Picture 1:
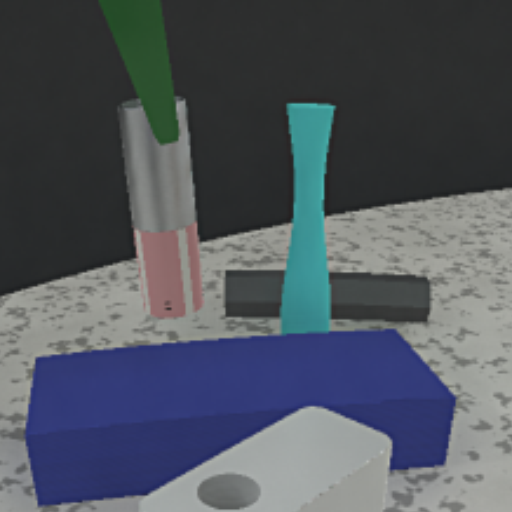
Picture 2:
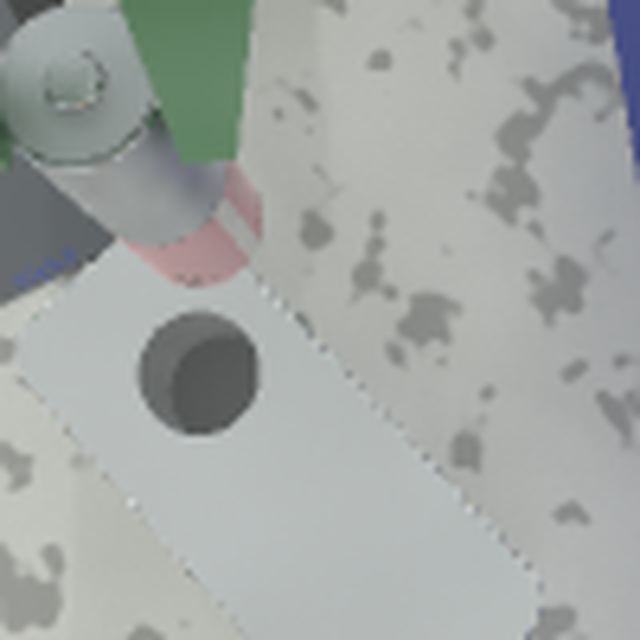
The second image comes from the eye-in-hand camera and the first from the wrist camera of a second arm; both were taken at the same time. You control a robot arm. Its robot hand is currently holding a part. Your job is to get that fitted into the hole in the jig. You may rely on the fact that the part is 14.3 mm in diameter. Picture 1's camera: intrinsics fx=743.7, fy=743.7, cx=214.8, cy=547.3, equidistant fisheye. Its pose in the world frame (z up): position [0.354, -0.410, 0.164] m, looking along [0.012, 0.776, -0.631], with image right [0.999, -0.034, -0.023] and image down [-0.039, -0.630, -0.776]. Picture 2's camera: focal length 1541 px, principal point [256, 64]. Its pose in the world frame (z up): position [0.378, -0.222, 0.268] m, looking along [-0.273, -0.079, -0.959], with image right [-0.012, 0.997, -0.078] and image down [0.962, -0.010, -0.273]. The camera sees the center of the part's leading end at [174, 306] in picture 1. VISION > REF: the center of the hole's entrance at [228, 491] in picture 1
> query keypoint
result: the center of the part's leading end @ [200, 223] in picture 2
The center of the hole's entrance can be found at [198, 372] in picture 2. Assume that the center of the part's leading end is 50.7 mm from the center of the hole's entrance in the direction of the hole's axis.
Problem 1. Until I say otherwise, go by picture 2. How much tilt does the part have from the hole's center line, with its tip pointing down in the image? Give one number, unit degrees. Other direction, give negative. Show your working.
Tip at [200, 223]
50 mm back along its center line: [76, 83]
If it were straight, that would be at [129, 113]
The difference has a component of 32.4 px up in the image
At about 12.18 px/mm, that's 32.4 / 12.18 = 2.7 mm
Its tail end leans asin(2.7 / 50) = 3° that way, so its tip points down in the image
Answer: 3
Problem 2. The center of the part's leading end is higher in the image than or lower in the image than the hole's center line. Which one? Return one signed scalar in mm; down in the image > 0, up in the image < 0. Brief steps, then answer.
Tip at [200, 223], hole at [198, 372]
Gap along the axis ≈ 50.7 mm
Pushed straight in, it lands at [241, 285]
Its miss has a component of 86.5 px up in the image
Scale that way ≈ 7.17 px/mm
Offset = 86.5 / 7.17 = 12.1 mm
Answer: -12.1
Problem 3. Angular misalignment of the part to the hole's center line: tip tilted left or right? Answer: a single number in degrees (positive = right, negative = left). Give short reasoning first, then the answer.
Tip at [200, 223]
50 mm back along its center line: [76, 83]
If it were straight, that would be at [129, 113]
The difference has a component of 54.5 px left
At about 12.44 px/mm, that's 54.5 / 12.44 = 4.4 mm
Its tail end leans asin(4.4 / 50) = 5° that way, so its tip points right
Answer: 5
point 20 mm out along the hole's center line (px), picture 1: [228, 426]
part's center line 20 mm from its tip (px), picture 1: [165, 228]
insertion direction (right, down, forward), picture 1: [0.02, 0.78, 0.63]
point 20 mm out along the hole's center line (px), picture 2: [180, 360]
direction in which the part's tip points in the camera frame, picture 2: [0.17, 0.32, 0.93]
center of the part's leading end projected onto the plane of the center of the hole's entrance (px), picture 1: [183, 480]
